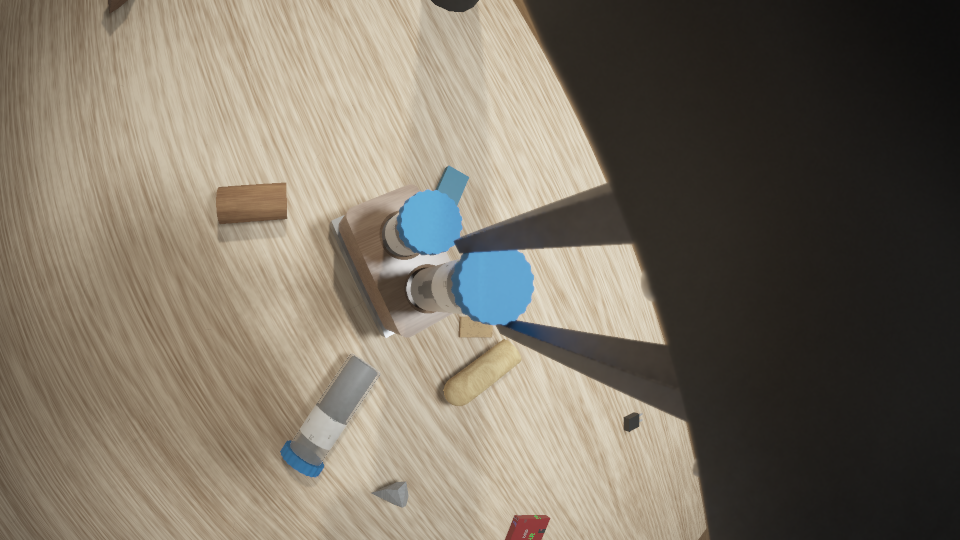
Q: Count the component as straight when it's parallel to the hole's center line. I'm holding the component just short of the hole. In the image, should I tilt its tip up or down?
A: Up
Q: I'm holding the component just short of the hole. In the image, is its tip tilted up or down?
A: Down
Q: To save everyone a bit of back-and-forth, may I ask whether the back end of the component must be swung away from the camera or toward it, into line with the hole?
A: Away
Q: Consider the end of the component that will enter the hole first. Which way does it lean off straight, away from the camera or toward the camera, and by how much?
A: Away from the camera, 4°
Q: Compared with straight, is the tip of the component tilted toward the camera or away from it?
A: The tip is tilted 4° away from the camera.
